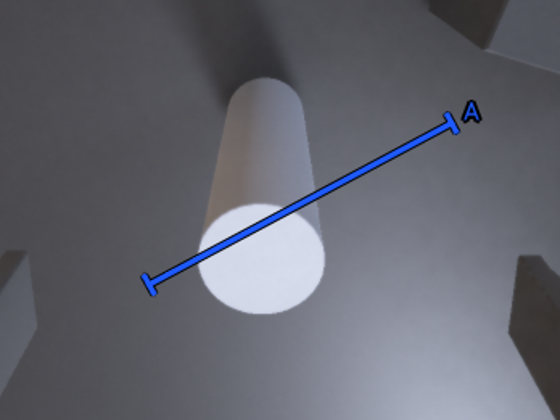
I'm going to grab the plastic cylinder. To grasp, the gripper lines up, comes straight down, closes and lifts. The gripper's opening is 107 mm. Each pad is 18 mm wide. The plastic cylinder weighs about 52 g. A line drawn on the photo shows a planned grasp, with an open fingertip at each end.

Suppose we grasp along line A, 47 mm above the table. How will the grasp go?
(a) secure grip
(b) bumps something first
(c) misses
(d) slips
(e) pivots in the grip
a
